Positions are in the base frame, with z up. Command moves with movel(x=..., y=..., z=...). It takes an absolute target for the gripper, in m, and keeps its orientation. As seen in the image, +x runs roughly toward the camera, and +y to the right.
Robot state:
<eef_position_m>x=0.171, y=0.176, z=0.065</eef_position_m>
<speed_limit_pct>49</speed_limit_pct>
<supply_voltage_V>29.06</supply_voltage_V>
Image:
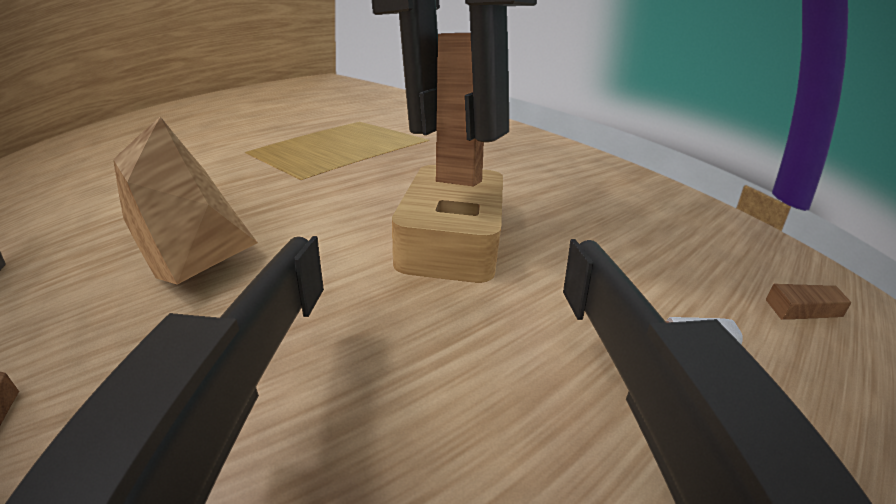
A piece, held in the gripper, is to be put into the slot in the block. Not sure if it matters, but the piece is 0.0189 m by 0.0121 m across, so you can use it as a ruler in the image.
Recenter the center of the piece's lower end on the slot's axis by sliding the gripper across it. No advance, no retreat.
movel(x=0.165, y=0.176, z=0.065)
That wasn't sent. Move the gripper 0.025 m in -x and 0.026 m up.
movel(x=0.146, y=0.176, z=0.091)
